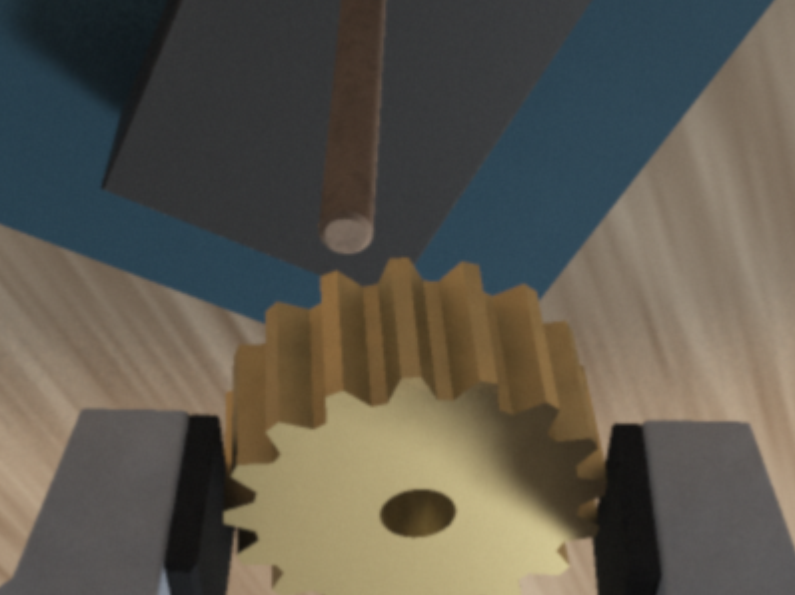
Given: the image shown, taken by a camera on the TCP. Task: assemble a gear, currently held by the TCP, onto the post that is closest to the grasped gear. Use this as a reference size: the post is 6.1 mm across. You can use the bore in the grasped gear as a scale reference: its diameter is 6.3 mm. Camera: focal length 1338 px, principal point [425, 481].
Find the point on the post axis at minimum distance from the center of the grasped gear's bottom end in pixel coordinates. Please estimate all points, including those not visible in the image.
[327, 473]
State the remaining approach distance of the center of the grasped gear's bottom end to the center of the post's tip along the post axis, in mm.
35.0 mm
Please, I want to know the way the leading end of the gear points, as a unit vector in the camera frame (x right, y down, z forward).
[-0.08, -0.76, 0.65]
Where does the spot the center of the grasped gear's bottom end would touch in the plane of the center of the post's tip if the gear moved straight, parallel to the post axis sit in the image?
[413, 158]
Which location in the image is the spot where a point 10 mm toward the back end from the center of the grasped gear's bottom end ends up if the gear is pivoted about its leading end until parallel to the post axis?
[404, 482]
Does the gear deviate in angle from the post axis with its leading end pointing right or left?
left
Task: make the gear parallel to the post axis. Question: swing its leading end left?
no
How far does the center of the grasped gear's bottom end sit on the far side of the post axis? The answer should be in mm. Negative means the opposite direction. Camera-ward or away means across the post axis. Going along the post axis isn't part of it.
-10.9
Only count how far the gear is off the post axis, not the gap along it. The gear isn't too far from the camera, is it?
No, it isn't.
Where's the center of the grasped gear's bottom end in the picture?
[406, 396]
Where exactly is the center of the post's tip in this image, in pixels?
[345, 236]
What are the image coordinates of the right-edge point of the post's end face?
[366, 237]
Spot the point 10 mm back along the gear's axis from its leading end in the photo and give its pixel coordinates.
[414, 482]
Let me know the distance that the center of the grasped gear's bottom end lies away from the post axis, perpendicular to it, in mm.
12.9 mm
